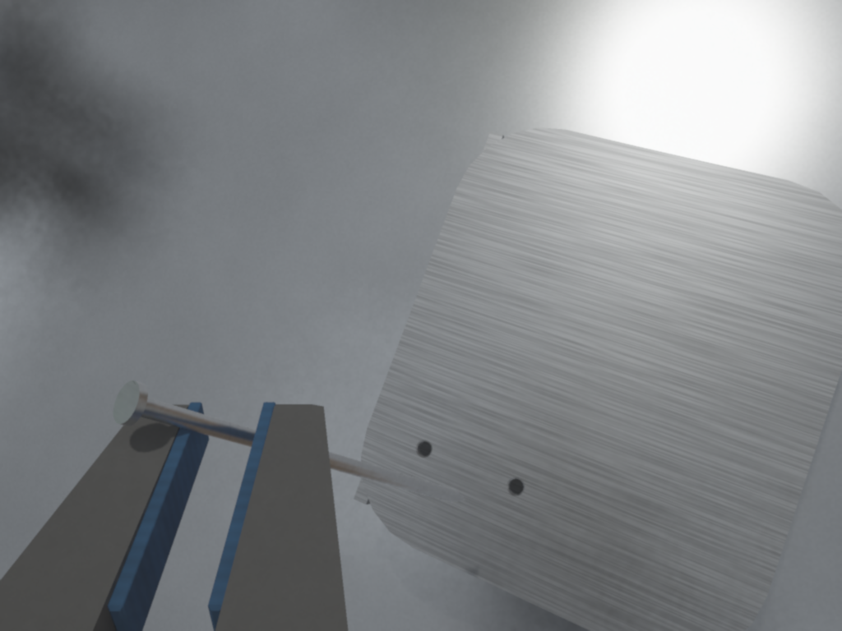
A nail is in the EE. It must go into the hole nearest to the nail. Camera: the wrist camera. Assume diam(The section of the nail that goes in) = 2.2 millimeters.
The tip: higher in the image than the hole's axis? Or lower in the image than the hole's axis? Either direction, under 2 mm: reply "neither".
neither
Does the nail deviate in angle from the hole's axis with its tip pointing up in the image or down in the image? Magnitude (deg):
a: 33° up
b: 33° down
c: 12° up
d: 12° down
d
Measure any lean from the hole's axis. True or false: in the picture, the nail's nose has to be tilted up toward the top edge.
True
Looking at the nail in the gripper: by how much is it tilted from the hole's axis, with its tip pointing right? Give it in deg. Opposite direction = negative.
21
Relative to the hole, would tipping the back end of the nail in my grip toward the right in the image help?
Yes
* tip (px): (464, 499)
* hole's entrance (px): (515, 486)
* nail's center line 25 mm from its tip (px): (362, 469)
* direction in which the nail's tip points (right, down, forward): [0.62, 0.34, 0.70]
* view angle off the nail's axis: 37°
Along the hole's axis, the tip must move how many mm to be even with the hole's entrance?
Hard to tell when looking along the axis: probably 18 to 34 mm. A side view would settle it.
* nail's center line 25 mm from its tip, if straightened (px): (417, 508)
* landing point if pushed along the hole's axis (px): (491, 493)
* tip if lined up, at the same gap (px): (491, 491)
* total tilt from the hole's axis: 24°
